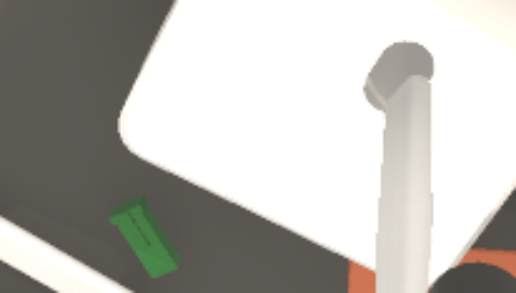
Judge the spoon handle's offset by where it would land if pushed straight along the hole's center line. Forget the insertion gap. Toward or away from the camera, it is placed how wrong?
Too far away from the camera
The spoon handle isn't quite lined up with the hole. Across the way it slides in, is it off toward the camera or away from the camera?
away
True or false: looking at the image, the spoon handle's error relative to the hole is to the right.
True
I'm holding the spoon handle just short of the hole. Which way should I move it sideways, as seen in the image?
Left.
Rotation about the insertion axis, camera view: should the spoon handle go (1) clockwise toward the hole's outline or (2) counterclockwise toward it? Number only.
2
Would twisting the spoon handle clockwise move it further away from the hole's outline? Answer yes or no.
Yes
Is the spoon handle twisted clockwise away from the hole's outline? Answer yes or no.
Yes
